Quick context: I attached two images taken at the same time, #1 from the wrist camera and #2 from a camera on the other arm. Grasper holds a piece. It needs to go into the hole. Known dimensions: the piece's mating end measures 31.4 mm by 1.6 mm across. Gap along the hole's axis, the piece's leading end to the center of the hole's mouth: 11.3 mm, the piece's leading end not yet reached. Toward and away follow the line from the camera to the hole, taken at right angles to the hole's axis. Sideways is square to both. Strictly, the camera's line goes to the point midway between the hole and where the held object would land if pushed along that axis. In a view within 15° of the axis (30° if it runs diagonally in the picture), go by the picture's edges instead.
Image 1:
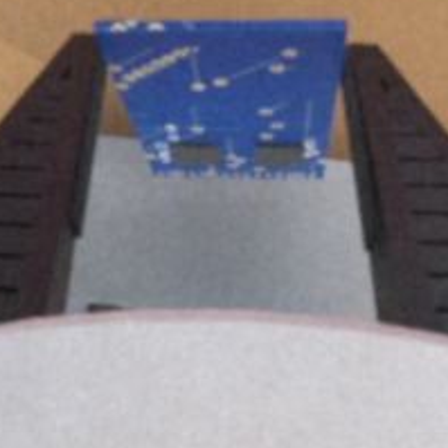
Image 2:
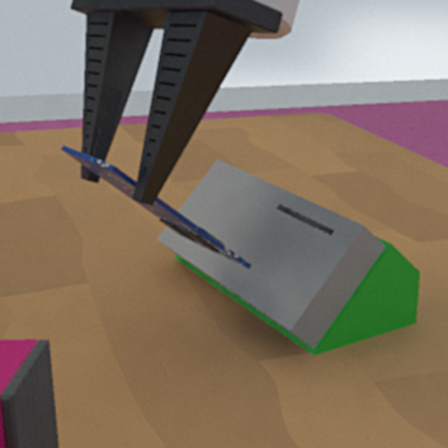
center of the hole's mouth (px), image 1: (170, 318)
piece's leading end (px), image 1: (237, 174)
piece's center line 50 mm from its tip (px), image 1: (223, 63)
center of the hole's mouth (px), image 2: (303, 219)
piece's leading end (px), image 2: (222, 253)
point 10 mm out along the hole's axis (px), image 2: (286, 203)
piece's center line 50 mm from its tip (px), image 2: (115, 177)
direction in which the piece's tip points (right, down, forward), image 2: [0.57, 0.50, 0.65]
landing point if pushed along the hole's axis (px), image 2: (243, 270)
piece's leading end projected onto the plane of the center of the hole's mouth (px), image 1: (237, 188)

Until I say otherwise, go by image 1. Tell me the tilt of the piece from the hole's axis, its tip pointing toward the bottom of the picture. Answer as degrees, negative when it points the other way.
+3

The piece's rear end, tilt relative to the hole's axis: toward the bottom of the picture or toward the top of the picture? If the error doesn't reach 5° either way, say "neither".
neither

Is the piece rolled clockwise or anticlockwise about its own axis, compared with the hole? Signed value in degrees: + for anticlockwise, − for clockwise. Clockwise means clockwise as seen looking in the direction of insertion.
+5

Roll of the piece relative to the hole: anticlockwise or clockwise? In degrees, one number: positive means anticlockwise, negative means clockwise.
+5

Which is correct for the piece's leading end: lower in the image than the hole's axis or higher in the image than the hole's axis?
higher

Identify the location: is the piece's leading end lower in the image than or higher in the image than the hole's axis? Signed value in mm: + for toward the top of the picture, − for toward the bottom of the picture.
+24

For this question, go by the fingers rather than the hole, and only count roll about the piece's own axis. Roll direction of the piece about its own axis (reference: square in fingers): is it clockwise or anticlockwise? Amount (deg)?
0°
